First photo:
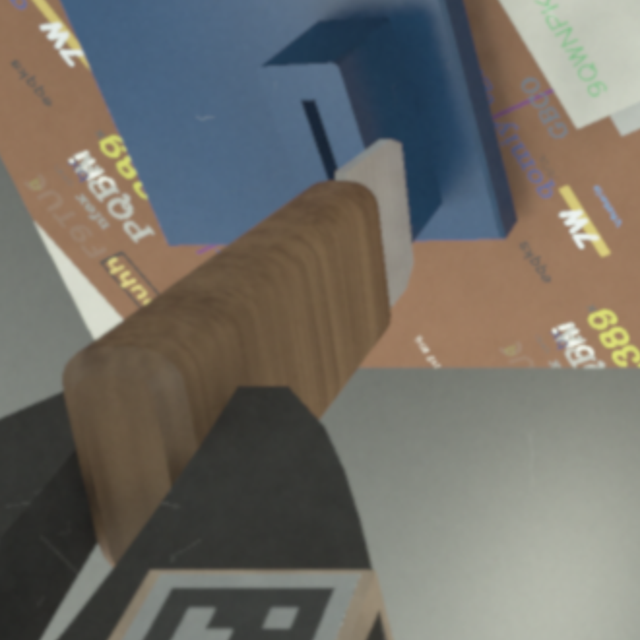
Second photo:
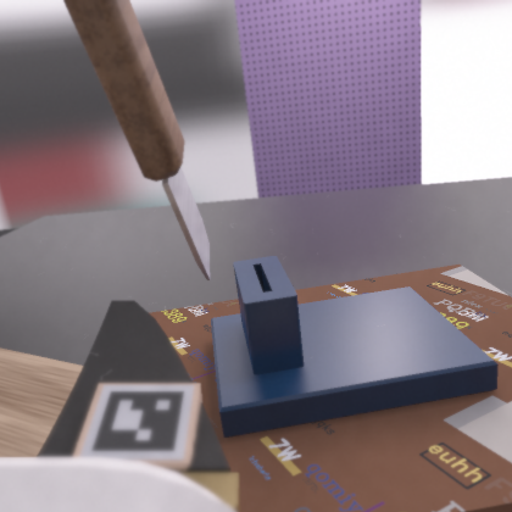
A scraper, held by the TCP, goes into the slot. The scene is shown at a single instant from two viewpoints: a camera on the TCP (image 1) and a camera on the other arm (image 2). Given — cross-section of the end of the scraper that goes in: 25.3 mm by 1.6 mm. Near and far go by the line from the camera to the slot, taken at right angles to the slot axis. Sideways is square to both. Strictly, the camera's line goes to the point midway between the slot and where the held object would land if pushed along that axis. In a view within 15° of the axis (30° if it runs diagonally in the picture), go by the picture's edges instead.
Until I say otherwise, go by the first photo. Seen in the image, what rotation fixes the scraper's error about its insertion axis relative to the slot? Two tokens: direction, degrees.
anticlockwise 5
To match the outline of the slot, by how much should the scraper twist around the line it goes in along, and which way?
Anticlockwise, 5°.
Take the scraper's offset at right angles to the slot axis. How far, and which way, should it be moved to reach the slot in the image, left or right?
12.9 mm left
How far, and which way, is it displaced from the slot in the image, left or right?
12.9 mm right
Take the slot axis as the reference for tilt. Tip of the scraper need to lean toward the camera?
Yes
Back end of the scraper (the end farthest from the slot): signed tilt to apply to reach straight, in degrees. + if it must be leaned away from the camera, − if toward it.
18°
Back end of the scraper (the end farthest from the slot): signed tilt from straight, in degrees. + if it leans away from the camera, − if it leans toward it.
-18°
